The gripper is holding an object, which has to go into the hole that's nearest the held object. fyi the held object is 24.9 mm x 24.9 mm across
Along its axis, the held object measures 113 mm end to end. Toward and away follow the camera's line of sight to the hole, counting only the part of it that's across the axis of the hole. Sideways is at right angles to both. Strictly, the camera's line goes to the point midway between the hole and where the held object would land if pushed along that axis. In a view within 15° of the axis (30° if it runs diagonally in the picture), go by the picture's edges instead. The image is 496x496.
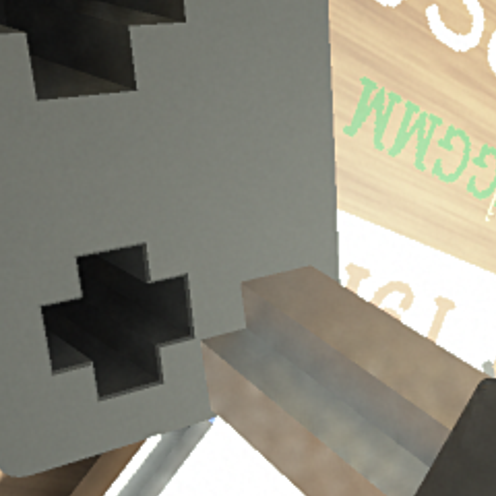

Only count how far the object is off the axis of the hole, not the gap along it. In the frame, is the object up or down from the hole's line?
It's up from the line in the frame.
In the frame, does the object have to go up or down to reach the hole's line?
It has to go down in the frame.
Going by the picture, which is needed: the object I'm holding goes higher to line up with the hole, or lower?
lower
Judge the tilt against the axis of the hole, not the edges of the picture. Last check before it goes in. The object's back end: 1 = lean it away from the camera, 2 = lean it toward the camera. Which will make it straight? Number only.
1
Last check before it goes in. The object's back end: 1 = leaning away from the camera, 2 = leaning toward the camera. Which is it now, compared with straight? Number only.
2
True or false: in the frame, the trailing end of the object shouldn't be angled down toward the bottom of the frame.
True
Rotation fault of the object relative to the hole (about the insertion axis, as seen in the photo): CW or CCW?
CCW
